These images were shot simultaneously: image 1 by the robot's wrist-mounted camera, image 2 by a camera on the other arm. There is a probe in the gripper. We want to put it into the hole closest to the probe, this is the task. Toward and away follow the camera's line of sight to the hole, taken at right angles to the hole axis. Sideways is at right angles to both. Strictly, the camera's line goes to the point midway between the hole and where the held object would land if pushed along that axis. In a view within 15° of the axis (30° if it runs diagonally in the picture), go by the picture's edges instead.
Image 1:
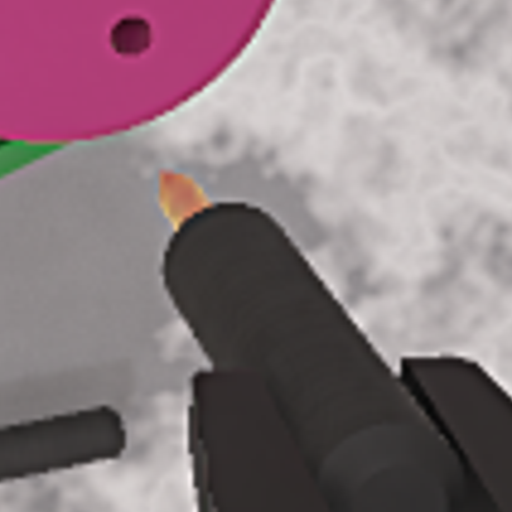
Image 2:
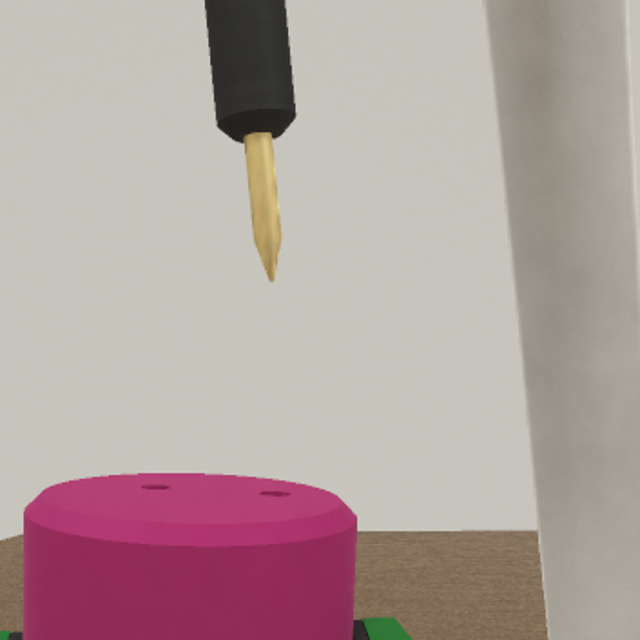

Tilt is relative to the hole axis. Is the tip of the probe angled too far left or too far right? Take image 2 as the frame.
Too far right

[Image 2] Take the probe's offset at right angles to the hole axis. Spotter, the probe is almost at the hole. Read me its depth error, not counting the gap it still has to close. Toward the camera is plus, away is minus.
+2.8 mm

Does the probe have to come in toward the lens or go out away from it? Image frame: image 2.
out

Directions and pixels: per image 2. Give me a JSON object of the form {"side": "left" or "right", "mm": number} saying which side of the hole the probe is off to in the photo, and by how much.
{"side": "left", "mm": 1.4}

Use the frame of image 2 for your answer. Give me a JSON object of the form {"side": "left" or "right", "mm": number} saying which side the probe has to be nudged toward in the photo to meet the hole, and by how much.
{"side": "right", "mm": 1.4}

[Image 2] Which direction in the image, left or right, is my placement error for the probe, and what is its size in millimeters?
Left, 1.4 mm

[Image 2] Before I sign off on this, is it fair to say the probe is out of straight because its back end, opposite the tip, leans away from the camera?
Yes
